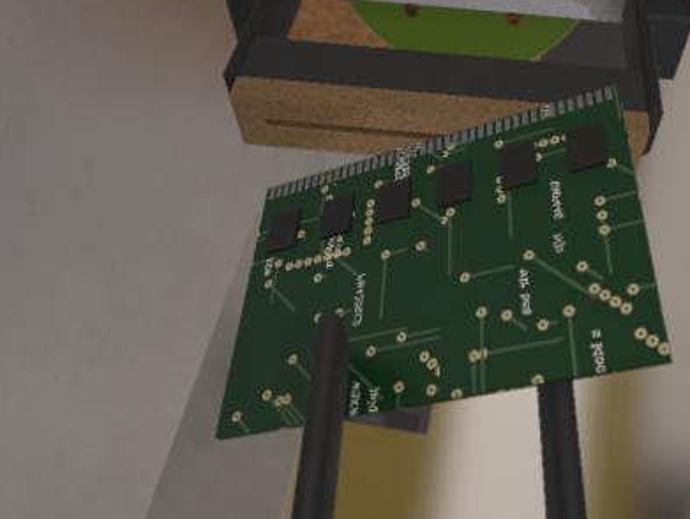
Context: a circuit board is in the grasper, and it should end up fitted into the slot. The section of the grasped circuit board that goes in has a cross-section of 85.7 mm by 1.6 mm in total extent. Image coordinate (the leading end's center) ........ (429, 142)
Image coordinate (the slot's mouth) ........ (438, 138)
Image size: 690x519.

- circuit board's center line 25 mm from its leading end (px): (425, 235)
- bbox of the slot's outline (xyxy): [270, 120, 607, 156]
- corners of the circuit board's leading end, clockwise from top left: (274, 185), (607, 85), (608, 91), (278, 189)
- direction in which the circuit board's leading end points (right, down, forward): [-0.02, -0.80, 0.60]
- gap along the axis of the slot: 12.3 mm
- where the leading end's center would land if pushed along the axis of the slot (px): (435, 104)
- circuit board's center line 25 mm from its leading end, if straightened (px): (413, 231)
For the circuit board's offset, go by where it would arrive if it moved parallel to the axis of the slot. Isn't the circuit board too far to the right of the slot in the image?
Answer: No
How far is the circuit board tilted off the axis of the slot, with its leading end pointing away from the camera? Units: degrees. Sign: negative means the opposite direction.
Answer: -1.6
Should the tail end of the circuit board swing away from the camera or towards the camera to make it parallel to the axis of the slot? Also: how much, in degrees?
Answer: 1.6° towards
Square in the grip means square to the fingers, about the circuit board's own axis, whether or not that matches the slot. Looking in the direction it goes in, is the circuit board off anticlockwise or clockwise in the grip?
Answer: anticlockwise
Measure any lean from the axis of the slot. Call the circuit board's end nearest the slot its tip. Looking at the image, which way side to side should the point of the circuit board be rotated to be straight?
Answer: Right
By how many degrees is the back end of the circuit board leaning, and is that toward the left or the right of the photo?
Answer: 5.6°, toward the right.
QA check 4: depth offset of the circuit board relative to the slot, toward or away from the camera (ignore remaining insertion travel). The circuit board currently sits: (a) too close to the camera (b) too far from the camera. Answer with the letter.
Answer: a
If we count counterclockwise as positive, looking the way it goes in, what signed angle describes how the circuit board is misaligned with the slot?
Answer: 25.6°
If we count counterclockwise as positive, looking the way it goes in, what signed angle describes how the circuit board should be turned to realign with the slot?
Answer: -25.6°
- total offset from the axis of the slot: 11.5 mm
